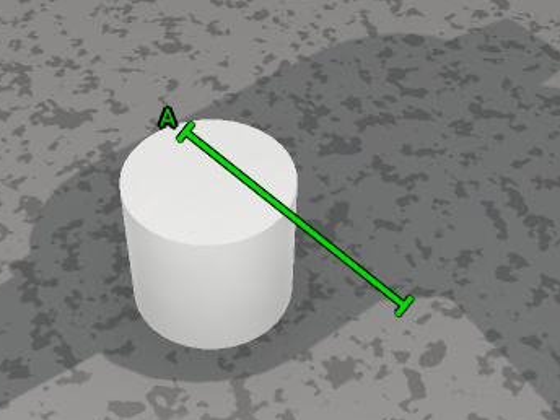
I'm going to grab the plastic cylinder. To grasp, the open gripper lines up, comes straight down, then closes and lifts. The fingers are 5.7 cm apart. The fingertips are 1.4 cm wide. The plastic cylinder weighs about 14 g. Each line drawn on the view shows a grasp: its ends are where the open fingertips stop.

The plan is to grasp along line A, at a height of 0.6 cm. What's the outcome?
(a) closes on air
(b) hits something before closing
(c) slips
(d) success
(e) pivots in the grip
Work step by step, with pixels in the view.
Open fingertips: [185, 131] and [404, 305]
Way in: clear.
The fingers overlap it by 2.1 cm from their tips.
They meet a corner or a slope.
That's too steep for friction to hold.
Answer: c
